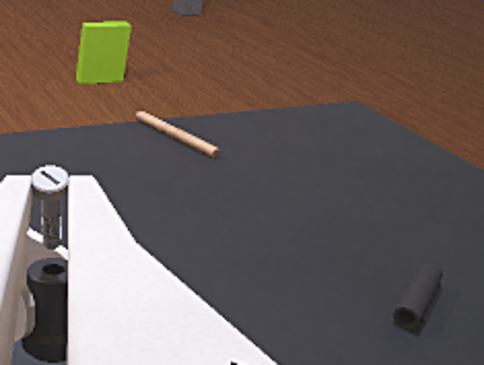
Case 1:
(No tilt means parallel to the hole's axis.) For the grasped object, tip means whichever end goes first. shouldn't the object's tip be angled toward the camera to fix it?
yes
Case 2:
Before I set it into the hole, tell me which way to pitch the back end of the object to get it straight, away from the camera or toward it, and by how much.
Away from the camera by 24°
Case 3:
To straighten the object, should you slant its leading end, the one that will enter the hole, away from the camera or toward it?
toward
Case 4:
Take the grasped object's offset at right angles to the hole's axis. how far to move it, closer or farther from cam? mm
closer, 2.5 mm
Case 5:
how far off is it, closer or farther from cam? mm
farther, 2.5 mm
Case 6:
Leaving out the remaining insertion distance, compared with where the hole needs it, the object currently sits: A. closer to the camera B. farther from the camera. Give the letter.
B
